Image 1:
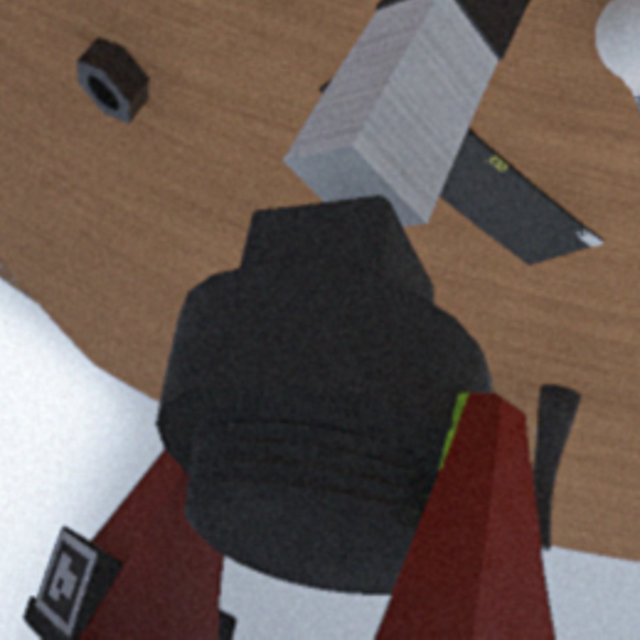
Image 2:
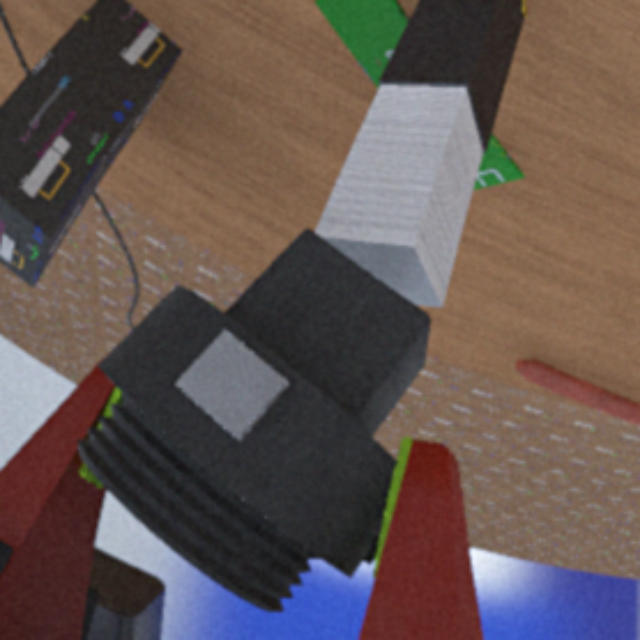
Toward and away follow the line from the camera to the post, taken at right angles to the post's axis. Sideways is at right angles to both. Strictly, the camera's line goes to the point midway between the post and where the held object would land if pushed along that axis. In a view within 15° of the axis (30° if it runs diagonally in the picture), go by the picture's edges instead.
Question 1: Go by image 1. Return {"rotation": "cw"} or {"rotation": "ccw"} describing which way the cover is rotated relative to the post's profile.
{"rotation": "cw"}

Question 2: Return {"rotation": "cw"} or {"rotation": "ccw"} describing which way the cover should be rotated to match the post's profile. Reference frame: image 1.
{"rotation": "ccw"}

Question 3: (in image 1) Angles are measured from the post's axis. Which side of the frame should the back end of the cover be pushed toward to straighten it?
Left

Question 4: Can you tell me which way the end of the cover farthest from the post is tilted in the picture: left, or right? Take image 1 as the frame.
Right

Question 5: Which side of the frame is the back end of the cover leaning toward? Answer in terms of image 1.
Right

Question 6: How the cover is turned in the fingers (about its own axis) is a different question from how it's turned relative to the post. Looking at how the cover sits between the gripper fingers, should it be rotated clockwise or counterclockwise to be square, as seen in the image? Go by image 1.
Counterclockwise

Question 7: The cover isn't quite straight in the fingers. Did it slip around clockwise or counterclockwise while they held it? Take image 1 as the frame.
It slipped around clockwise, 20.8 degrees.

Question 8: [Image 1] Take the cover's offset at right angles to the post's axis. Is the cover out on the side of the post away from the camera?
Yes

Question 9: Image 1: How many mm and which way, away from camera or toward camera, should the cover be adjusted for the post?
4.3 mm toward the camera.

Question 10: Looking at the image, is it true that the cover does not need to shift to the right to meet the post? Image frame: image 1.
Yes

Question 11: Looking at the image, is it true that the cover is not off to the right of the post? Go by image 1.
No

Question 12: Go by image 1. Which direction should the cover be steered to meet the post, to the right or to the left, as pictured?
It should be steered to the left.

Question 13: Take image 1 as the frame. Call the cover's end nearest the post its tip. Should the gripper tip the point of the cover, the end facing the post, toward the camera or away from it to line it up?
Toward the camera

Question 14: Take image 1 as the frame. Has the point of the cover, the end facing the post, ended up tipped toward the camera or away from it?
Away from it
